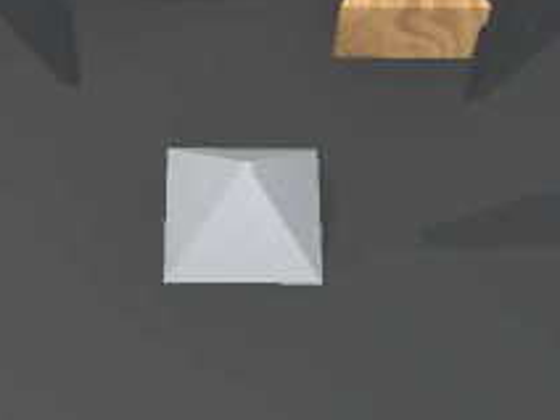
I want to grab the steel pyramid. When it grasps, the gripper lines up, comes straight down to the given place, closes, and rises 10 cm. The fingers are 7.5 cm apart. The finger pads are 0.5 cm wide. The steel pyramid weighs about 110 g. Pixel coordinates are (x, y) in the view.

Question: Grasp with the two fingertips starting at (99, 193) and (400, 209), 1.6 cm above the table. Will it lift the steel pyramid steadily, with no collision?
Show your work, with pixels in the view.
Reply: Way in: clear.
The fingers overlap it by 0.6 cm from their tips.
They meet a corner or a slope.
That's too steep for friction to hold.
Answer: No.
